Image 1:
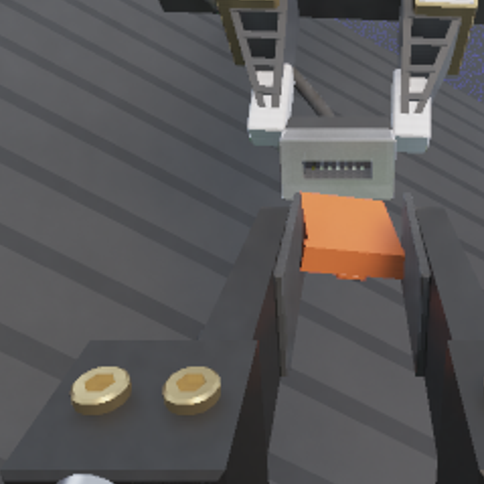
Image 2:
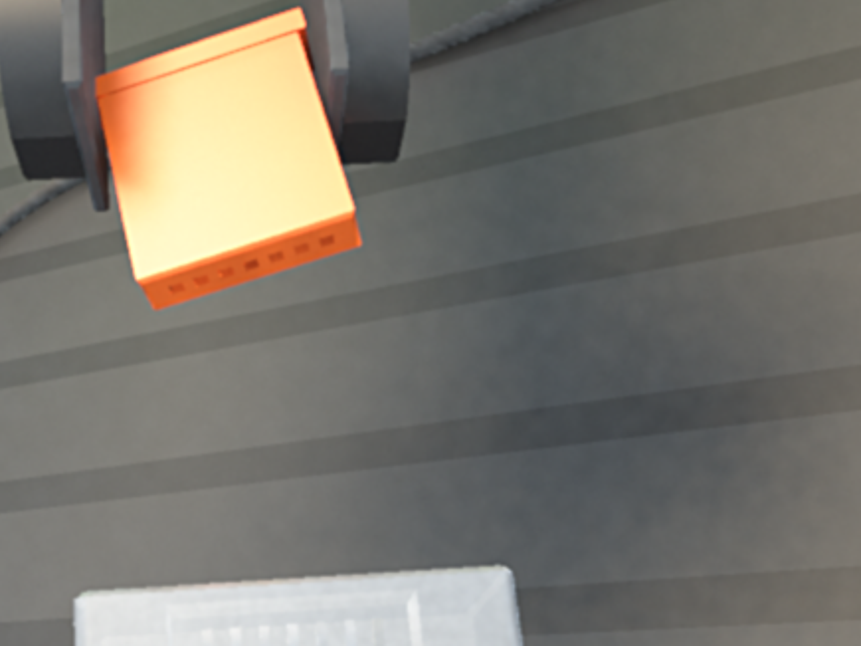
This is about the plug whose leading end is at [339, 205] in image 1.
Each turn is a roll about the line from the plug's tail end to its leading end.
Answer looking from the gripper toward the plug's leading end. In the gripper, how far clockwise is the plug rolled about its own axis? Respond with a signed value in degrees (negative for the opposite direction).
12

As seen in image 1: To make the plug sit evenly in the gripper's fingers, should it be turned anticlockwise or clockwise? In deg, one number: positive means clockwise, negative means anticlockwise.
-12

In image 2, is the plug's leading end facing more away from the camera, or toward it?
toward

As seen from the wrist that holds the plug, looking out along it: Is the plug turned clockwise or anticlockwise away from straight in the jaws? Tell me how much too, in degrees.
12 deg clockwise
